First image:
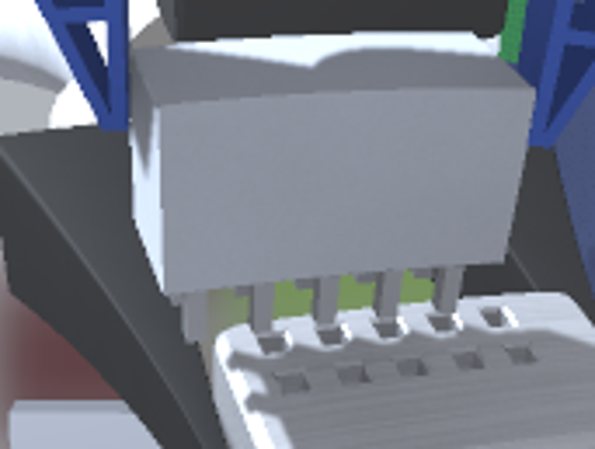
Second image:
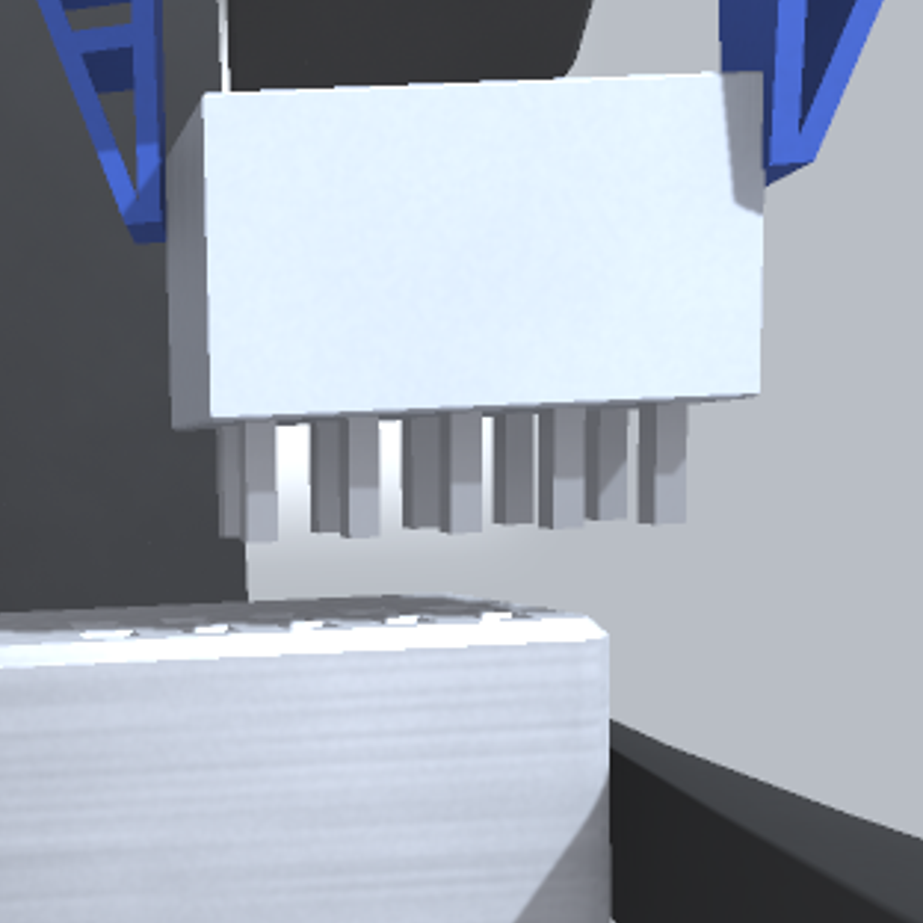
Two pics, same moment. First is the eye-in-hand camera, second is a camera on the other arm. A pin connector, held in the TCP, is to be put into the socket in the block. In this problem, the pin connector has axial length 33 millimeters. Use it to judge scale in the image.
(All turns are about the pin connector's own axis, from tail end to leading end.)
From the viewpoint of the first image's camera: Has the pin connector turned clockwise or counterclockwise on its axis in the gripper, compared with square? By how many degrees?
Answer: 13 degrees counterclockwise
